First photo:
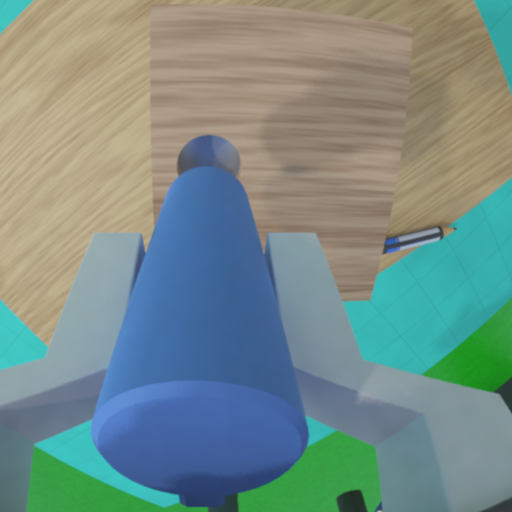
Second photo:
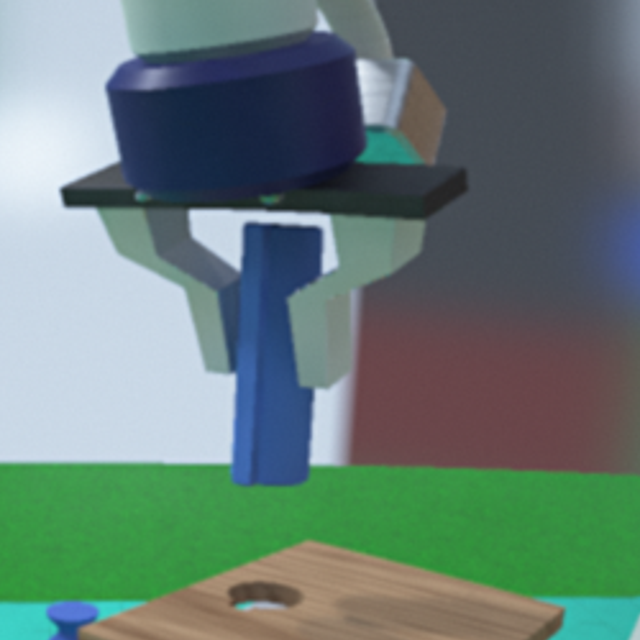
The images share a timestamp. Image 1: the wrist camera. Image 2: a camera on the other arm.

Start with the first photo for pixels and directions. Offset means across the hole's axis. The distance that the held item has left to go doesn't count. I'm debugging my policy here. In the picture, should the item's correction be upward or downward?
Upward
